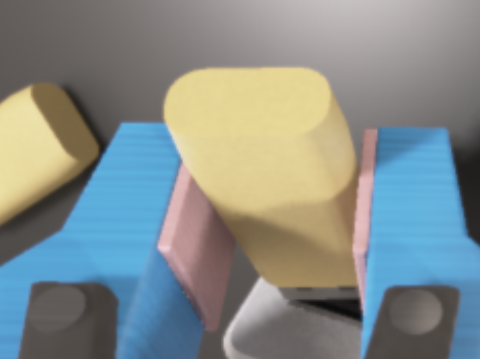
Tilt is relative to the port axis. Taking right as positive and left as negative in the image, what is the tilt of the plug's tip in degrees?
5°
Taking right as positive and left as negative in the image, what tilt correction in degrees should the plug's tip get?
-5°
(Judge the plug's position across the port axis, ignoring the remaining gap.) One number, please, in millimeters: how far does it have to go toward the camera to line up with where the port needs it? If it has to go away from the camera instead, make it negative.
+1 mm
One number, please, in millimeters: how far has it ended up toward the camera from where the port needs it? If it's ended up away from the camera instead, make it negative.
-1 mm
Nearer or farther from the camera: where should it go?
nearer
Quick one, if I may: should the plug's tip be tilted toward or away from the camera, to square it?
Toward
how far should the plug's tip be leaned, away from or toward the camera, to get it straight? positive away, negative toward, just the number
-8°
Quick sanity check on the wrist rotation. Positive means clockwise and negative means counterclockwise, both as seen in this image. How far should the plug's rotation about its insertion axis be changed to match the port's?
20°
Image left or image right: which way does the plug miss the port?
Image left
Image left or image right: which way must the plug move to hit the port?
Image right
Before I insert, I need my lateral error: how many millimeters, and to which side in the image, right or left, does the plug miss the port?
1 mm, left
